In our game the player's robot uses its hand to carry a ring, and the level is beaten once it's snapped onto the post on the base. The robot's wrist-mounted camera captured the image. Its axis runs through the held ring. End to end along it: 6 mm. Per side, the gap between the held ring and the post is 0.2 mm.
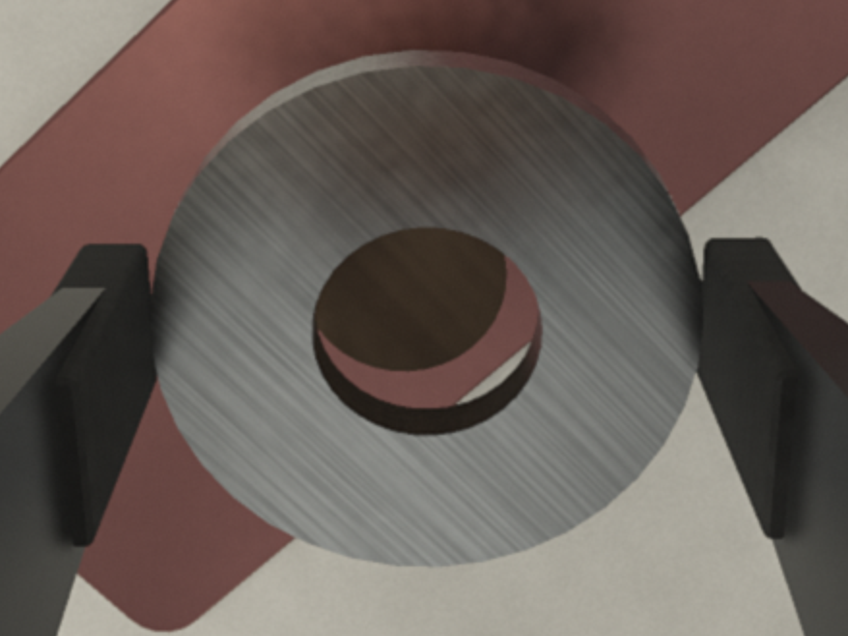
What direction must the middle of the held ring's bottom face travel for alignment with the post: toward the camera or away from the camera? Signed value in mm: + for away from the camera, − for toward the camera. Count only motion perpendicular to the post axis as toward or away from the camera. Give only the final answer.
0
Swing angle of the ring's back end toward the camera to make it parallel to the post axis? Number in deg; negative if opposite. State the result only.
2.8
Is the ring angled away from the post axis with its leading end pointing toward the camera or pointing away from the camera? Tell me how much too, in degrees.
toward, 2.8°
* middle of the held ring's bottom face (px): [426, 309]
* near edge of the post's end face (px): [404, 178]
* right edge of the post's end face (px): [506, 278]
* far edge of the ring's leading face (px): [424, 535]
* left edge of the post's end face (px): [300, 276]
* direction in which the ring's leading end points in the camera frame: [-0.01, -0.39, 0.92]
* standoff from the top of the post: 10 mm
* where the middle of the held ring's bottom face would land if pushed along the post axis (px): [426, 276]
